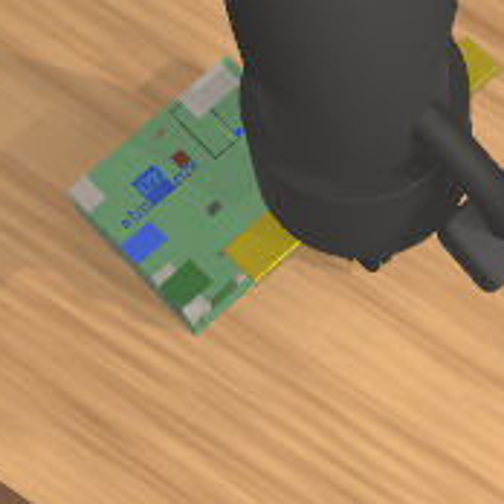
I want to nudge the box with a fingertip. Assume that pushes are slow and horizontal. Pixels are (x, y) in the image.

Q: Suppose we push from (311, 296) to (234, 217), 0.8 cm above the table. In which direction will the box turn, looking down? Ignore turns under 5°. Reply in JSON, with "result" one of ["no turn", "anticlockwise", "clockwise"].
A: {"result": "no turn"}
